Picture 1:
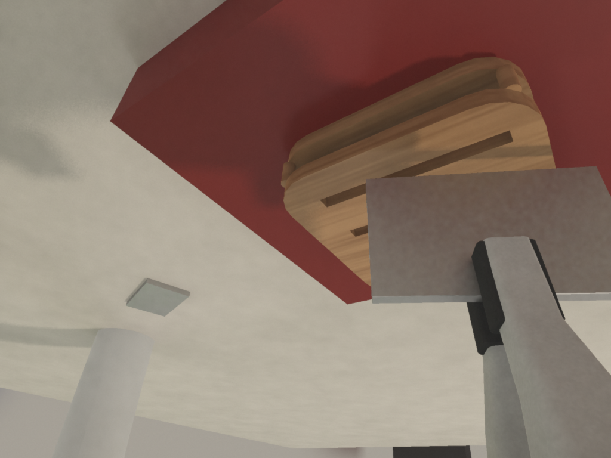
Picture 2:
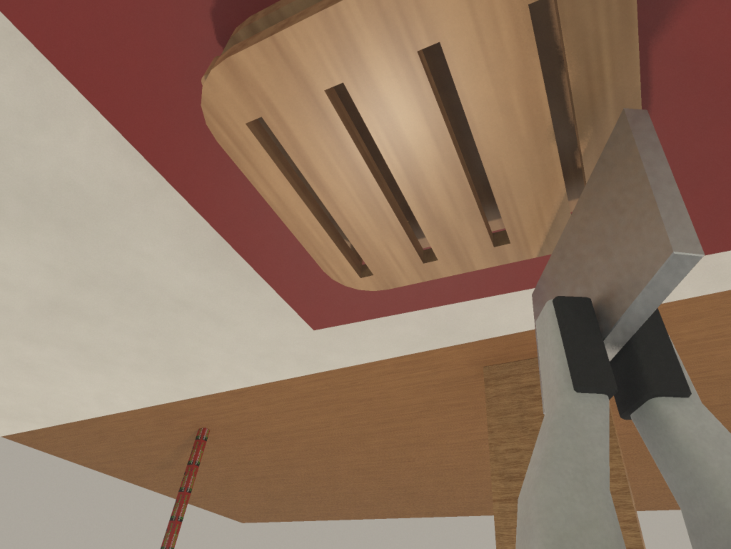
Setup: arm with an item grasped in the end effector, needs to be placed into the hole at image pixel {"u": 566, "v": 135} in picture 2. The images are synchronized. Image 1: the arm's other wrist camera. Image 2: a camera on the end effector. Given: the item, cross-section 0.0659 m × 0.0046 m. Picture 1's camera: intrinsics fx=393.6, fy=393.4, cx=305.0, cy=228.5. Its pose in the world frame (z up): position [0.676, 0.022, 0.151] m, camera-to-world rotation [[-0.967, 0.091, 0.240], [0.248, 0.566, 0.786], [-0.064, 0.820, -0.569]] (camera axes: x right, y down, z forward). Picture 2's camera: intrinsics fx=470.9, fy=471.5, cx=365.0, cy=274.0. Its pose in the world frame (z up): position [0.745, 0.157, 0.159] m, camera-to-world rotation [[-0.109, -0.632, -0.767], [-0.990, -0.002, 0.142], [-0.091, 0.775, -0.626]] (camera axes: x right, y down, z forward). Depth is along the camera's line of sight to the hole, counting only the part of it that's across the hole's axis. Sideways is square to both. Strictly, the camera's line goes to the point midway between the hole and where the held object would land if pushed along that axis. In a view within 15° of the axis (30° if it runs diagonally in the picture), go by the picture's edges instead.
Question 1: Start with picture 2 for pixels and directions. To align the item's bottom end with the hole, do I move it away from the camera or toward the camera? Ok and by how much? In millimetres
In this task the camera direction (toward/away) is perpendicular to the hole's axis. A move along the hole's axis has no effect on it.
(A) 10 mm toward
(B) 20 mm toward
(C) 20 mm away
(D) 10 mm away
B
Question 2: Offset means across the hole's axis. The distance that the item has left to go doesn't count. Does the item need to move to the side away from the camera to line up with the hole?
No
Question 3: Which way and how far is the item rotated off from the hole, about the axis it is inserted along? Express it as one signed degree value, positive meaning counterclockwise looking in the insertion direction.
-26°
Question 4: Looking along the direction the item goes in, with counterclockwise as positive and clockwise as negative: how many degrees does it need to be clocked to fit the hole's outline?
26°
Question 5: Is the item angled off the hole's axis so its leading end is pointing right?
yes
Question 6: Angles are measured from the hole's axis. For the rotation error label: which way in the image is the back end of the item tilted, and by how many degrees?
Left, 3°
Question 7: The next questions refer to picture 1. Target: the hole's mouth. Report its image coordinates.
(406, 173)
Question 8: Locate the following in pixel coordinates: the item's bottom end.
(474, 177)
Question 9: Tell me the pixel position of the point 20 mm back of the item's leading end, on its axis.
(488, 232)
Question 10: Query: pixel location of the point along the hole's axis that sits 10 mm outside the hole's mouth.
(408, 196)
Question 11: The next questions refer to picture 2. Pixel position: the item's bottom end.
(577, 221)
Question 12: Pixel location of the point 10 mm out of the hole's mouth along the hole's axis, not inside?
(574, 160)
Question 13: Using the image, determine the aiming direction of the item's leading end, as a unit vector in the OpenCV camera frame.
[0.14, -0.78, 0.61]
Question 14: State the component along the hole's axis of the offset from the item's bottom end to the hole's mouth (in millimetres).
9 mm
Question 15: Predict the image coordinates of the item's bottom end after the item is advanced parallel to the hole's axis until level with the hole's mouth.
(570, 197)
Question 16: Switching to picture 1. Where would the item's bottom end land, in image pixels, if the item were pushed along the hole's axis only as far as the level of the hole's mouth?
(469, 155)
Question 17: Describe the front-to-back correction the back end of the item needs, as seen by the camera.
Leaning toward the camera
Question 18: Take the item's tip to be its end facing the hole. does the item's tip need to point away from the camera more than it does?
yes
